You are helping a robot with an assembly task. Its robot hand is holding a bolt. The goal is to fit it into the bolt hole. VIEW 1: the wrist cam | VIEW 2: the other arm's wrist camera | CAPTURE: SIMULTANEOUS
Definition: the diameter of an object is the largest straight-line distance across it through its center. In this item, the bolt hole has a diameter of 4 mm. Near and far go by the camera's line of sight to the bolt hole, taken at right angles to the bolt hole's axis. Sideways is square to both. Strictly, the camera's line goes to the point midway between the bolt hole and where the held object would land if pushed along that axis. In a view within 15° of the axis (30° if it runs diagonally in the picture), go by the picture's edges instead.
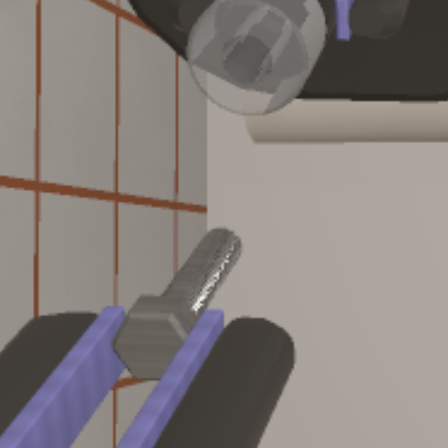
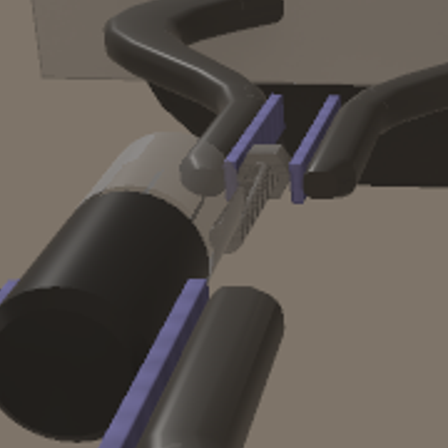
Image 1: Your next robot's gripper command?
Tilt the bolt's tail end 3° right, pivoting on its tip. Shift the bolt 5.6 mm left and 8.4 mm to the near side. Then slide it straight in.
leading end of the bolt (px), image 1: [222, 245]
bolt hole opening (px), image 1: [247, 59]
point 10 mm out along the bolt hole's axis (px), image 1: [221, 95]
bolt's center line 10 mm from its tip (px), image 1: [184, 301]
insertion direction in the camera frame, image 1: [-0.02, -0.38, 0.92]
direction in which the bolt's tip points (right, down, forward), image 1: [0.03, -0.36, 0.93]
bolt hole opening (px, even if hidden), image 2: [177, 193]
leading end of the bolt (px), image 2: [224, 239]
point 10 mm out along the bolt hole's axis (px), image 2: [207, 146]
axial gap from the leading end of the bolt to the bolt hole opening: 14.7 mm
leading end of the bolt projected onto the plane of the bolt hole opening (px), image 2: [185, 316]
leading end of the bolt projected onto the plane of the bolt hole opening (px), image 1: [258, 176]
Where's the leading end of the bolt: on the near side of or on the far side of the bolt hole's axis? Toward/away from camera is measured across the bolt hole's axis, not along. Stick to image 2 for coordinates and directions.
far side
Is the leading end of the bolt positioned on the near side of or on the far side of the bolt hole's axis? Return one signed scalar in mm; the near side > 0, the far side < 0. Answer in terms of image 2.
-8.7
